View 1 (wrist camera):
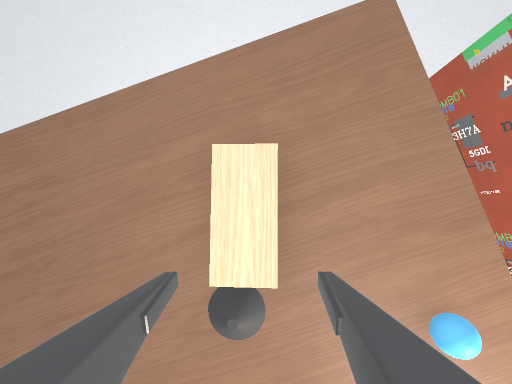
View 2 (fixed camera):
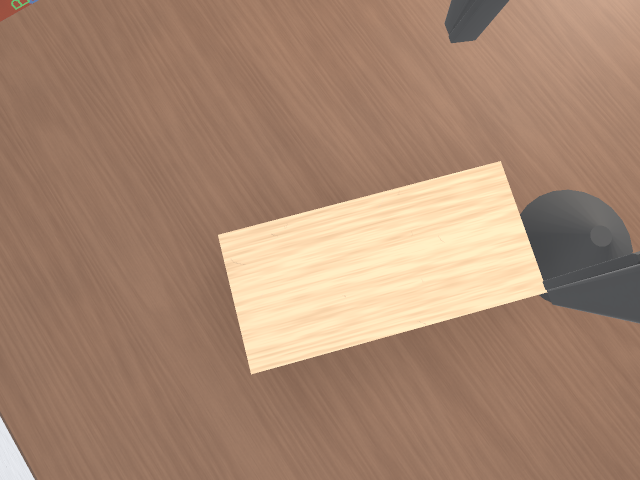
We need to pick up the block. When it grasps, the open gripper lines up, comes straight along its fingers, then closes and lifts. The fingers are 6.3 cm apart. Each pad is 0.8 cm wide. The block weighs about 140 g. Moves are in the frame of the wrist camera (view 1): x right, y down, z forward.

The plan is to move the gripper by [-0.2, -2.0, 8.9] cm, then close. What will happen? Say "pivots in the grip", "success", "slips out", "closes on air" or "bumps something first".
success

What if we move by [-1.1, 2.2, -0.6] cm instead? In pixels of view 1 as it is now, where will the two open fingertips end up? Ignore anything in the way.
[148, 335] and [296, 337]

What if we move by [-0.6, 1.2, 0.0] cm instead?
[164, 305] and [303, 306]

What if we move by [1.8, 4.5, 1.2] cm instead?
[220, 357] and [346, 359]
